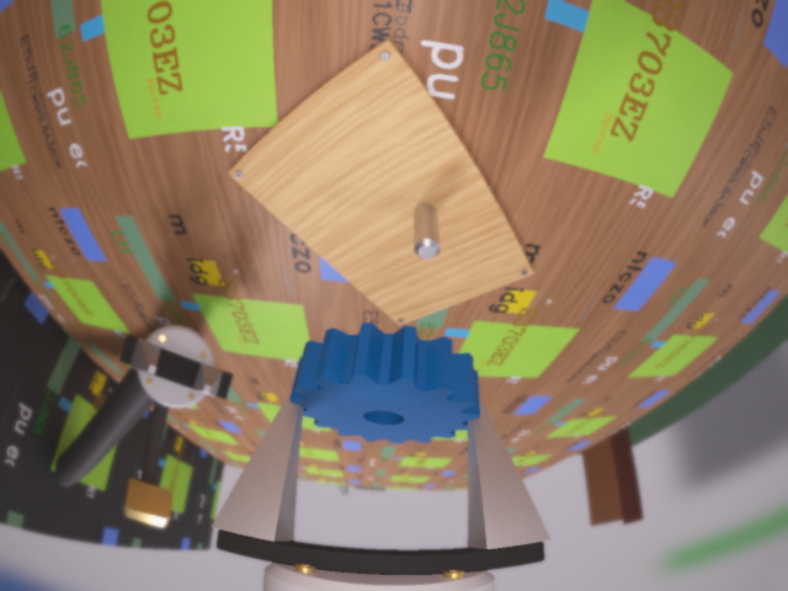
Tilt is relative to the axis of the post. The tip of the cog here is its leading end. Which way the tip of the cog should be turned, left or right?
It should be turned to the left.
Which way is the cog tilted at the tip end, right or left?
Right
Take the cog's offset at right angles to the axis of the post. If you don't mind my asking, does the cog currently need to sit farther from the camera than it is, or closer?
farther
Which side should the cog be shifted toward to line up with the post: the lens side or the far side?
the far side
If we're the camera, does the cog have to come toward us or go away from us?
away from us
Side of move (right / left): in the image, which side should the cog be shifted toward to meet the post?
Right
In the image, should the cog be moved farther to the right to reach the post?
Yes
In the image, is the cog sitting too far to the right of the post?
No
